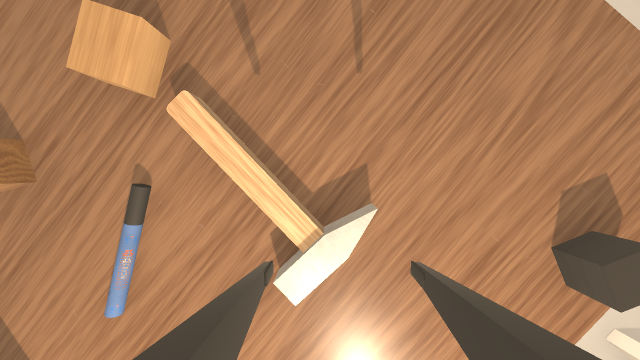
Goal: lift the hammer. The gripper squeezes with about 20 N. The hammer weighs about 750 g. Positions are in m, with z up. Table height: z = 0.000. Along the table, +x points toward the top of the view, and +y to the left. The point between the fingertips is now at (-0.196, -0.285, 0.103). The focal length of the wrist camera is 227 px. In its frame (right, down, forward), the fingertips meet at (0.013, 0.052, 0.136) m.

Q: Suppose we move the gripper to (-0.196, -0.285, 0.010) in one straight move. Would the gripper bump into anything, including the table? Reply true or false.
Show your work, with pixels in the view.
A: Path of the gripper's tip: (341, 266) to (334, 226)
Height above the table: 0.103 m to 0.010 m
After 0.082 m, a finger hits the hammer at (291, 225).
Answer: true

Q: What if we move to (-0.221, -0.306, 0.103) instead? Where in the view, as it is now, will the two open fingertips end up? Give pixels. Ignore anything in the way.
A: (308, 306) and (444, 307)

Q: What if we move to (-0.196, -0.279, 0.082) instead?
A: (270, 253) and (389, 253)

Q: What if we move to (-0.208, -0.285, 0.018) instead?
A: (293, 240) and (377, 240)

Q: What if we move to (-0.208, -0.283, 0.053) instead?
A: (284, 254) and (383, 254)

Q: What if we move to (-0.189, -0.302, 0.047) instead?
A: (308, 229) and (406, 229)

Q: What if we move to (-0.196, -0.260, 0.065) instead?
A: (252, 244) and (359, 244)

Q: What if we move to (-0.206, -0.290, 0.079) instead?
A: (288, 265) and (404, 265)

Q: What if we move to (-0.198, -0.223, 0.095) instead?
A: (179, 263) and (306, 264)
